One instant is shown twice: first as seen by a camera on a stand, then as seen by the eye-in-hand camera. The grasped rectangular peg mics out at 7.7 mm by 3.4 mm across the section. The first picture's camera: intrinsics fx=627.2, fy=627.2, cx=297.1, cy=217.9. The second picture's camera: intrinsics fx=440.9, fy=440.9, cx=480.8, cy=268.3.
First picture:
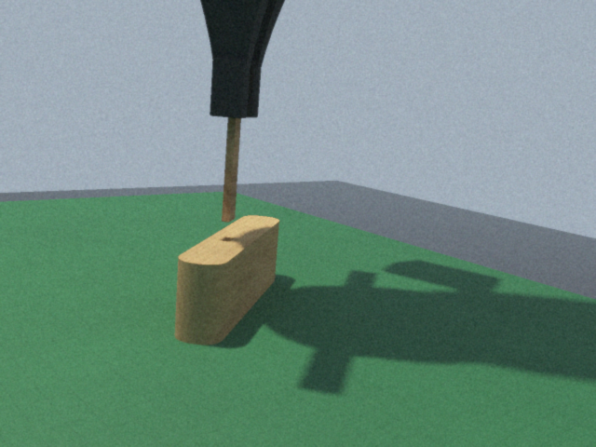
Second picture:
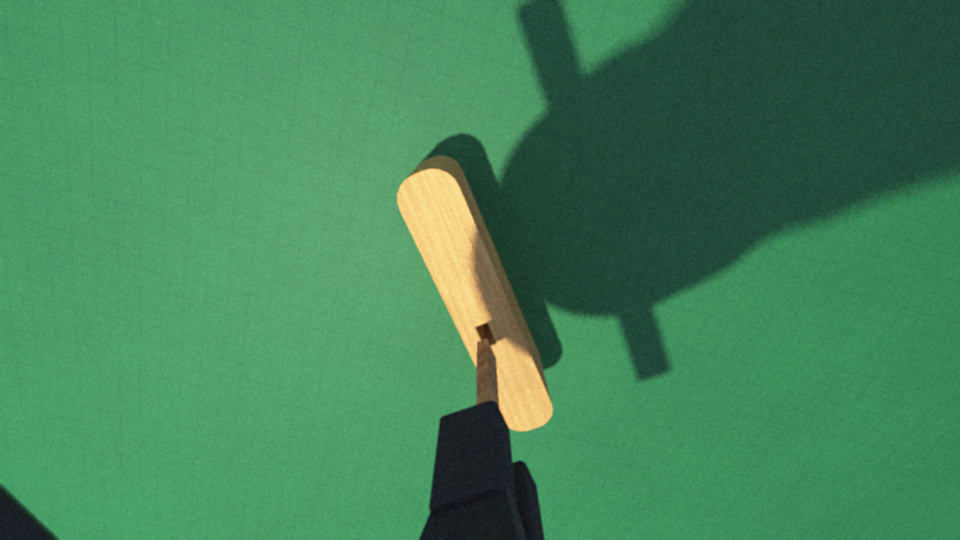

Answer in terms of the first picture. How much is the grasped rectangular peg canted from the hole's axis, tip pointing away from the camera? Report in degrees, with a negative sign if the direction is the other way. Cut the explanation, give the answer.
0
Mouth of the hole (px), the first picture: [227, 238]
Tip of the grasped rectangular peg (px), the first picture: [228, 220]
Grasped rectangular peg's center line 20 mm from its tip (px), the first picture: [231, 173]
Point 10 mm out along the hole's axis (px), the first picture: [228, 215]
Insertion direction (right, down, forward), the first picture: [-0.08, 0.98, 0.19]
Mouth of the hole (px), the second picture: [486, 335]
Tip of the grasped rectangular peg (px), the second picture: [486, 349]
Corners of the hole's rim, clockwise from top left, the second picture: [475, 327], [487, 323], [496, 344], [484, 348]
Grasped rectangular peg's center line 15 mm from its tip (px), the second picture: [487, 377]
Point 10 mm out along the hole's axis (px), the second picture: [486, 352]
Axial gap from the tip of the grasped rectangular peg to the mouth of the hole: 8.0 mm
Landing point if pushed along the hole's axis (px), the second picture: [486, 336]
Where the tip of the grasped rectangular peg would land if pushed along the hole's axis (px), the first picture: [227, 238]
